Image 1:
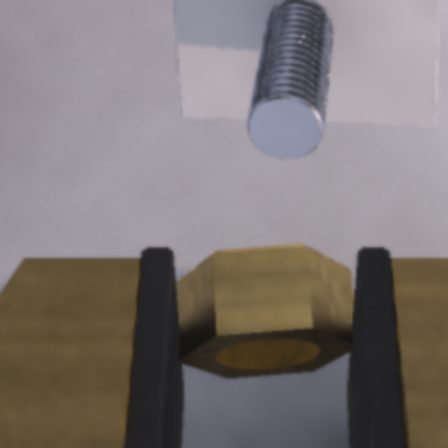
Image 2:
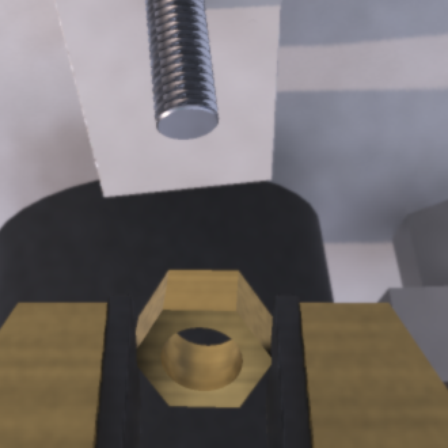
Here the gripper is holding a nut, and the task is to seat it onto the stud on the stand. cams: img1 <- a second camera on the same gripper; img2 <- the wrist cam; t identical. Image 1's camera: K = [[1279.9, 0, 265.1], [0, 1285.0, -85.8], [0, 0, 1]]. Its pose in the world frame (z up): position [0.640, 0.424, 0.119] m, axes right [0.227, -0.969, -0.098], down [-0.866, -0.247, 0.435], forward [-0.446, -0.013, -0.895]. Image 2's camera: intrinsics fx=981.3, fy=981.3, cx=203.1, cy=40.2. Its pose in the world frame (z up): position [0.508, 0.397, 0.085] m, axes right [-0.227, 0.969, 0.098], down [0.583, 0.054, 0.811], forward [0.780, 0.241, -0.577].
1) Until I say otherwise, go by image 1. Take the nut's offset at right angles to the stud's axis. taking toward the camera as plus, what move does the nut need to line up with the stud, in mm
-1.5 mm
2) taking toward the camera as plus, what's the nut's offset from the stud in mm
+1.5 mm
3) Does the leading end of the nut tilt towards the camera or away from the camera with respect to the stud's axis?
towards
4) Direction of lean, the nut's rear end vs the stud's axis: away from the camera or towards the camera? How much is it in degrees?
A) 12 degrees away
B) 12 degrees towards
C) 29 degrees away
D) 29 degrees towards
C
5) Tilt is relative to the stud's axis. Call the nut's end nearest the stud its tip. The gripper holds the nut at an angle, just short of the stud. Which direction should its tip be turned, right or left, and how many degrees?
Right, 12 degrees
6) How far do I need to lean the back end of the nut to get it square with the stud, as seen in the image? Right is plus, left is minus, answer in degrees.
-12°
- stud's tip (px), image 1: (285, 129)
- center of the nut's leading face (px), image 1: (262, 271)
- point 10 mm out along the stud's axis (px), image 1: (272, 215)
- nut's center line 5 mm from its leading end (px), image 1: (267, 353)
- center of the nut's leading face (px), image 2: (206, 315)
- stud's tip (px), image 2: (187, 124)
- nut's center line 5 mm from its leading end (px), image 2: (201, 358)
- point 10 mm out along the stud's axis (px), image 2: (197, 225)
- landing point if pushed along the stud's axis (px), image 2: (187, 132)
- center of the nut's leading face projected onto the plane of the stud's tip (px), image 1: (285, 112)
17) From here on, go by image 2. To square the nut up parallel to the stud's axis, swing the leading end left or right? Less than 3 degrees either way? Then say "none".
left
